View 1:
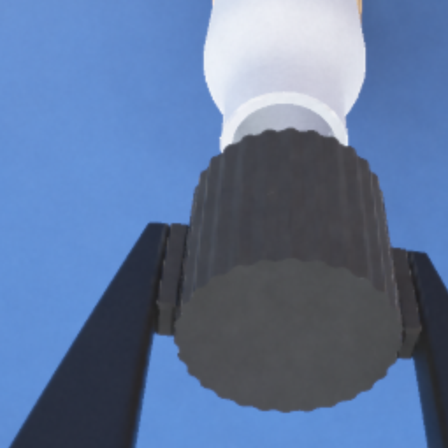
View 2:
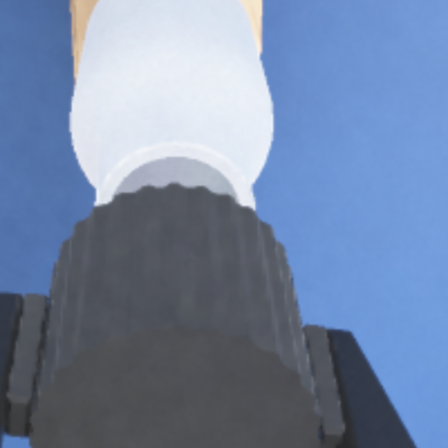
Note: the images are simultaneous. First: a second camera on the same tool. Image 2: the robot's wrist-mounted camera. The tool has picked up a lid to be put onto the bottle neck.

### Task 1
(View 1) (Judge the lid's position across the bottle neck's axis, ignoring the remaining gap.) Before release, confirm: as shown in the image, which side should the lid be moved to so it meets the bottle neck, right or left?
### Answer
Left
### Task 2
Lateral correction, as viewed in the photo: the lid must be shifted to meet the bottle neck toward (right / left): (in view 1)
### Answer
Left
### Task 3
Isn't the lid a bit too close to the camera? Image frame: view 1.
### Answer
Yes
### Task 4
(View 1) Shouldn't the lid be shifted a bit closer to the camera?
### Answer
No
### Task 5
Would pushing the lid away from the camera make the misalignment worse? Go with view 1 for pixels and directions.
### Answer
No
